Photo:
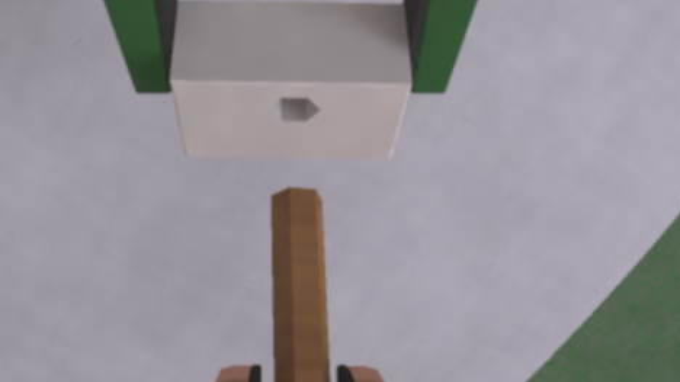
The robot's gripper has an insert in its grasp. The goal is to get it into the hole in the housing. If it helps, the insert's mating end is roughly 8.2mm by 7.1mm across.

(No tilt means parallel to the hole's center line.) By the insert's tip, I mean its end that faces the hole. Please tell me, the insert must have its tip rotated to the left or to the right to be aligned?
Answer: To the right.

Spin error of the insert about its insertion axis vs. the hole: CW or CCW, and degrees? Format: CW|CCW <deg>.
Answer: CW 13.0

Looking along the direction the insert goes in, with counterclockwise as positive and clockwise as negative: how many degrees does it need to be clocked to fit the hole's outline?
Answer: 13.0°

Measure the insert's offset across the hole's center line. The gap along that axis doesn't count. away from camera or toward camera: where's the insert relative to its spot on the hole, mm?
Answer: toward camera, 3.7 mm

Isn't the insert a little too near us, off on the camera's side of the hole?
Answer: Yes

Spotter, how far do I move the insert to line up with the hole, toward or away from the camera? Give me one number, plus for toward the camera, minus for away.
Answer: -3.7 mm
